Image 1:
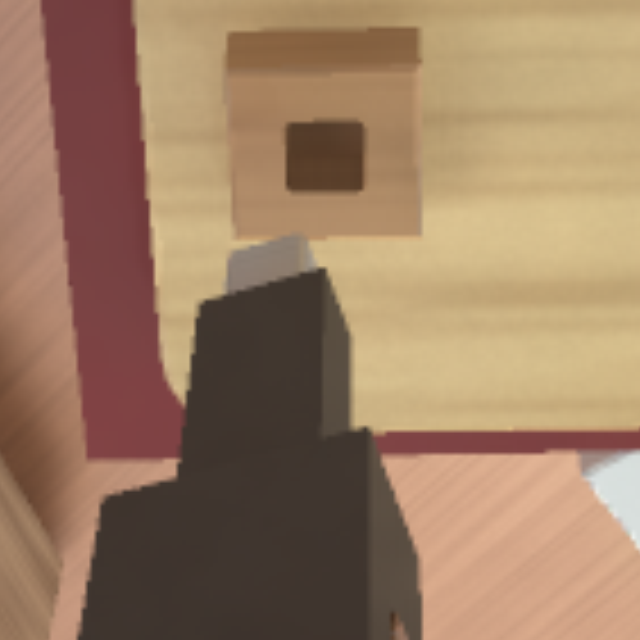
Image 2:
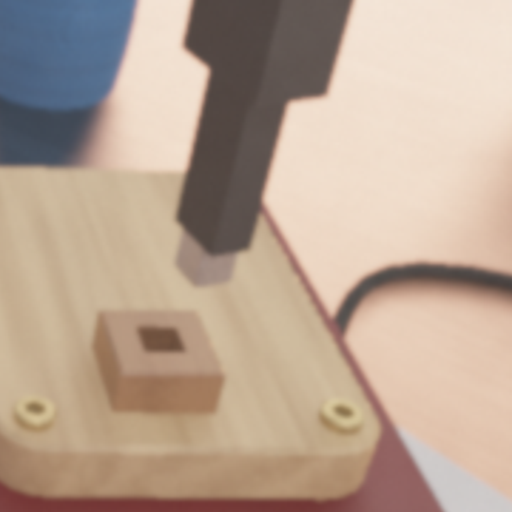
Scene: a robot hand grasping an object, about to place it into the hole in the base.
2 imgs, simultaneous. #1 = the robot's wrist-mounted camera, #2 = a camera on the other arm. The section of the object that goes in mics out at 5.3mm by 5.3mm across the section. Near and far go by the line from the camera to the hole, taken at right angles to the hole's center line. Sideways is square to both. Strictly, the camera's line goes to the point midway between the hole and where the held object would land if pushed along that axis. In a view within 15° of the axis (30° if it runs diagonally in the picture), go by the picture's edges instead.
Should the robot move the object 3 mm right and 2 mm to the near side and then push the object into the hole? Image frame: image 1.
Not yet. Turn the object 17° clockwise, as seen from its rear end. Then make that move, and push it straight in.
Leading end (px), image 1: (278, 274)
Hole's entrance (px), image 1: (325, 157)
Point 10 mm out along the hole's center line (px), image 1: (323, 226)
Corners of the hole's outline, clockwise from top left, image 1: (283, 122), (364, 120), (365, 191), (286, 193)
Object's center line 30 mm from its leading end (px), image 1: (260, 559)
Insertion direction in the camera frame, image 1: [0.01, -0.49, 0.87]
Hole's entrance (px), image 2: (160, 339)
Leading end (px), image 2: (202, 273)
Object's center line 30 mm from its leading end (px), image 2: (257, 49)
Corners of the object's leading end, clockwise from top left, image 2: (171, 264), (209, 258), (233, 282), (194, 289)
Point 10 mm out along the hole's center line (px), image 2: (175, 276)
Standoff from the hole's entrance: 13 mm
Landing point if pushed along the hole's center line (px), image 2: (182, 354)
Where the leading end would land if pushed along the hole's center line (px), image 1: (283, 184)

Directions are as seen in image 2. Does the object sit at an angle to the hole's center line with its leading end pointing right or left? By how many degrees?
0°
